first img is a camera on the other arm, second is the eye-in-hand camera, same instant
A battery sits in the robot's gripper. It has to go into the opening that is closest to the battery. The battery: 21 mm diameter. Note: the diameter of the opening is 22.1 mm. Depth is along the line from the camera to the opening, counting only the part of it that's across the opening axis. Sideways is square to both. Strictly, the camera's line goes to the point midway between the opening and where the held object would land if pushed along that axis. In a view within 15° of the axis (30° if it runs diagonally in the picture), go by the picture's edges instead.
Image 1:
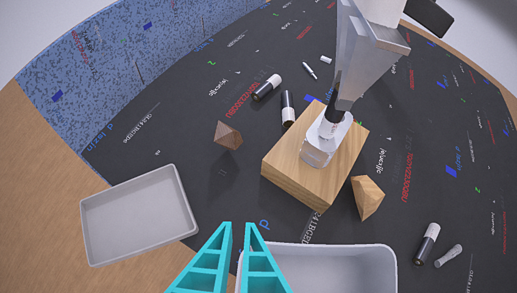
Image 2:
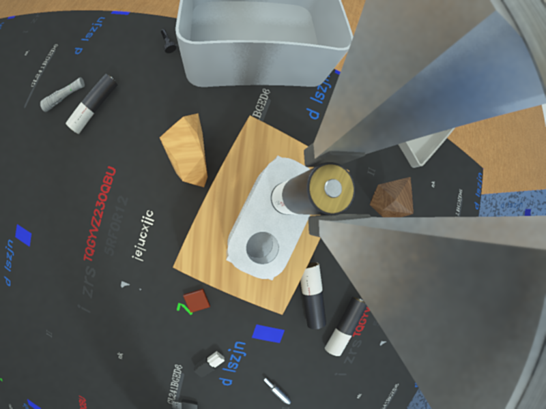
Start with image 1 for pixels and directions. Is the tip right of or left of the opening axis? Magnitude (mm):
0 mm
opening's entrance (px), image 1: x=325, y=133
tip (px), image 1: x=326, y=132
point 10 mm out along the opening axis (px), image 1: x=327, y=127
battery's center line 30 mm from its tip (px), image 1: x=333, y=115
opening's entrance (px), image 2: x=286, y=198
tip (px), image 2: x=287, y=198
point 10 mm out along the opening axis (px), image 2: x=290, y=197
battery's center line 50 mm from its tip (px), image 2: x=314, y=192
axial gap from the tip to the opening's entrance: 2 mm
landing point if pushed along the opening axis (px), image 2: x=286, y=198
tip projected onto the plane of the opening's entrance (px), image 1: x=325, y=133
